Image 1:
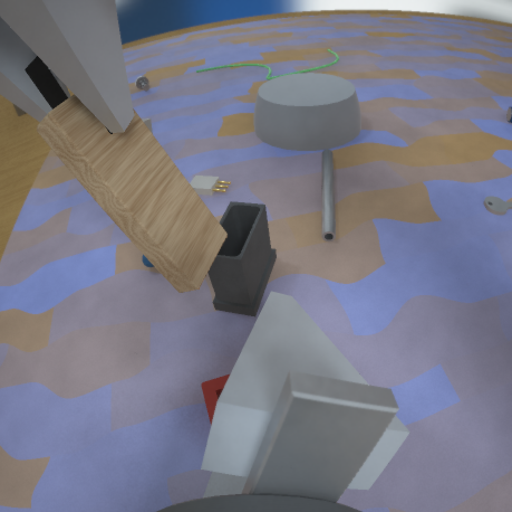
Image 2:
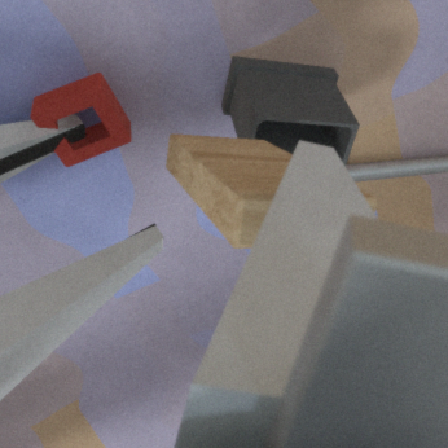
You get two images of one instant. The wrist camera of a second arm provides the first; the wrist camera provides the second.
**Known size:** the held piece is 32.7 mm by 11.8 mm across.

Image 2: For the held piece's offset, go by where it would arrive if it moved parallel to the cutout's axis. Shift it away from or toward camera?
Away

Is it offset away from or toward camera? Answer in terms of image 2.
Toward

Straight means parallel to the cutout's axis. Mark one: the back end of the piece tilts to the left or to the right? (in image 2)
right

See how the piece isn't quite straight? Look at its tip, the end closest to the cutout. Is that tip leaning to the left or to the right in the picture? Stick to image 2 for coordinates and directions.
Left

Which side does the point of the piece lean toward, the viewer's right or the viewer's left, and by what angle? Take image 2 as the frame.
The viewer's left, 13°

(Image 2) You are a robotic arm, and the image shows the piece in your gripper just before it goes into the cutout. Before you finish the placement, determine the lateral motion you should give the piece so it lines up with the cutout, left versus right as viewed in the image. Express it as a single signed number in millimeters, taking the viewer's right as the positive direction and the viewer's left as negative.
+30 mm

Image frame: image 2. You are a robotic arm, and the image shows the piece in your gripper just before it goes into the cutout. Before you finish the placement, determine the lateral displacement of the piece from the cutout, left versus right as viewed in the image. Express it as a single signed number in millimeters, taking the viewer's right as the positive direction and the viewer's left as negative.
-30 mm

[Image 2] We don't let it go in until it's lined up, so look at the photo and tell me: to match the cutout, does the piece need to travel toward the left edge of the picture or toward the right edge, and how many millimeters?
Toward the right edge, 30 mm

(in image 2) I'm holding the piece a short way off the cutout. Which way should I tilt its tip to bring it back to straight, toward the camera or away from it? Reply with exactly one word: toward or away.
toward

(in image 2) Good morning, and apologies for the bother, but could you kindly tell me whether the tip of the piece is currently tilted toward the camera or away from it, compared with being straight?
Away

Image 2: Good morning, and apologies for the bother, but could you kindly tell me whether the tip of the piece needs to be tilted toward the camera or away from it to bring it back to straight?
Toward
